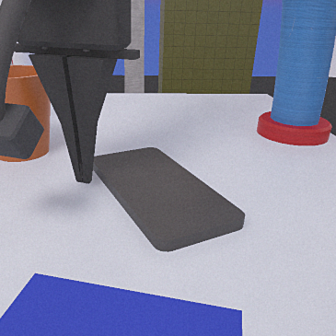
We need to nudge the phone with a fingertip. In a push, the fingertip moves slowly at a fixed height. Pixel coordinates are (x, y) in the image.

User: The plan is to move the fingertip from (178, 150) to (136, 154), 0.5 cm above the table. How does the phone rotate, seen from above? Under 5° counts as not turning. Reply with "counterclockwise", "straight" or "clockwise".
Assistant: counterclockwise
